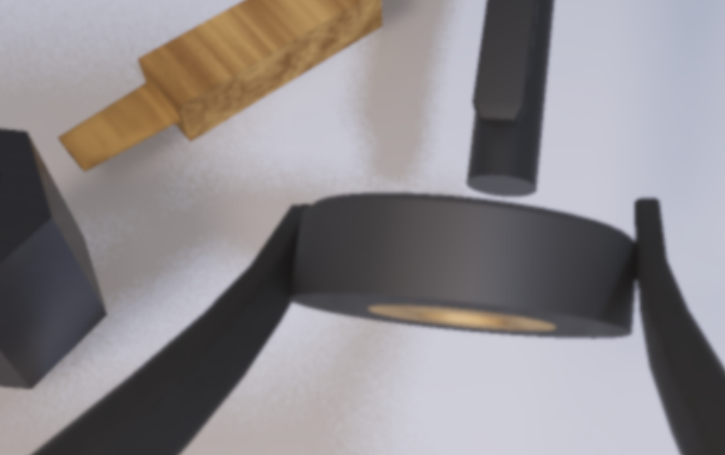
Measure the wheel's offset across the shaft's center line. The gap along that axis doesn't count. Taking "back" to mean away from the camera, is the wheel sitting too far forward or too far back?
too far forward
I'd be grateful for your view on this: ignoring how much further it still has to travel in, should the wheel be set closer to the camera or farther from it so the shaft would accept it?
farther
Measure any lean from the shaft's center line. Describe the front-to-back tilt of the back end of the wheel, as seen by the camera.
Leaning away from the camera
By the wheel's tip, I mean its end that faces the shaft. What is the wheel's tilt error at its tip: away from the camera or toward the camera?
The tip is off by 6° toward the camera.
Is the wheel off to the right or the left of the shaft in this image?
The left
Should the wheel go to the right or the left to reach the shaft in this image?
The right
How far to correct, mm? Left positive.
-2.8 mm
